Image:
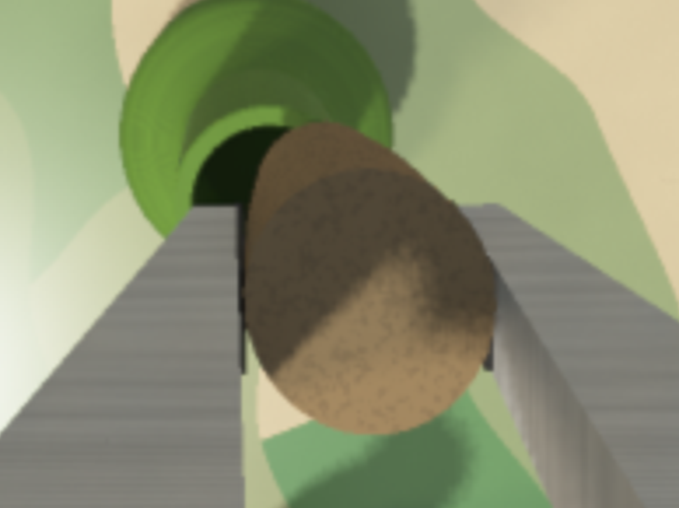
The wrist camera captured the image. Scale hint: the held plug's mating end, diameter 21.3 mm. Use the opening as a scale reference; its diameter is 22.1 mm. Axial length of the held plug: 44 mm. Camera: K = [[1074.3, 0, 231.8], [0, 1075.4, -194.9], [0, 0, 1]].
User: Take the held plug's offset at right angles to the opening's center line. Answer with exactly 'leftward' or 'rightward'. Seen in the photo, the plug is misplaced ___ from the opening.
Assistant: rightward
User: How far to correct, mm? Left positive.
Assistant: 6.8 mm
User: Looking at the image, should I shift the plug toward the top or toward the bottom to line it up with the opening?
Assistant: Shift it toward the bottom of the image.
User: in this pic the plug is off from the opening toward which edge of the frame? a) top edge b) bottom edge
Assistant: a
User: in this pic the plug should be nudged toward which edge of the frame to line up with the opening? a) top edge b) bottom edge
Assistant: b
